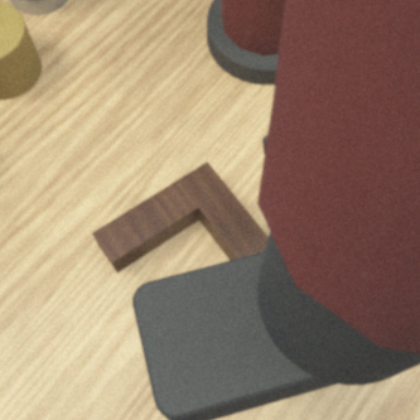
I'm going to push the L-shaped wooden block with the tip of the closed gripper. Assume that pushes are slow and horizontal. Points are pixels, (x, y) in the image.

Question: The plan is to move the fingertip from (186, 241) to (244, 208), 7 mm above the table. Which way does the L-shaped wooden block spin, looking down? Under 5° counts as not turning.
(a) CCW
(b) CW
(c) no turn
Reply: c
